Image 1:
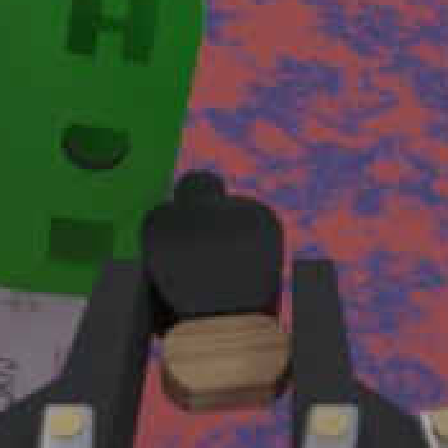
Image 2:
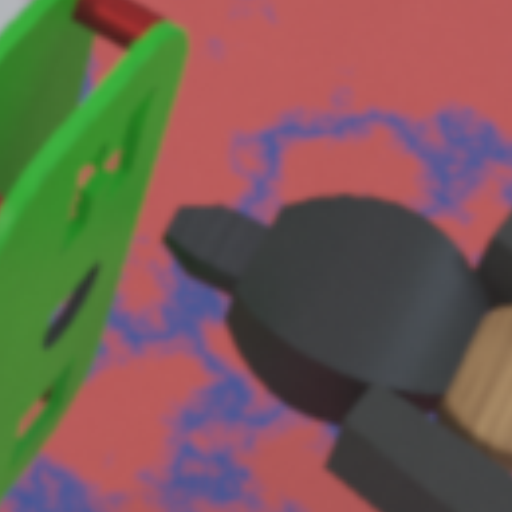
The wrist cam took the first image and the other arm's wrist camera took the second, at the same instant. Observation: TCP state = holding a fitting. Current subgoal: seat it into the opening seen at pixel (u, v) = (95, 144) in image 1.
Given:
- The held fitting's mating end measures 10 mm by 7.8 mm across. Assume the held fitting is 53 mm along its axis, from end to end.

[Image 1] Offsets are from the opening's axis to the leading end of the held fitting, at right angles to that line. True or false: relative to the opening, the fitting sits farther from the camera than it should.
True
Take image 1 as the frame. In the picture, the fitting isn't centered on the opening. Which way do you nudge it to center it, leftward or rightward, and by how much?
Leftward, 19.4 mm
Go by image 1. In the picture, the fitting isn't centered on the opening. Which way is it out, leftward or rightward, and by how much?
Rightward, 19.4 mm
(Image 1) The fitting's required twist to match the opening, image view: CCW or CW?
CW
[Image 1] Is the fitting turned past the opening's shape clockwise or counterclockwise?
counterclockwise
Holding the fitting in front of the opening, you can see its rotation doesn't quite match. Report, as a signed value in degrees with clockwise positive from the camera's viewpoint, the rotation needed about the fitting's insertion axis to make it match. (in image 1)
+11 degrees
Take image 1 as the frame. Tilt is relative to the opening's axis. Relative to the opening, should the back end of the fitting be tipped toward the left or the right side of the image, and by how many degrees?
Toward the left side, 6 degrees
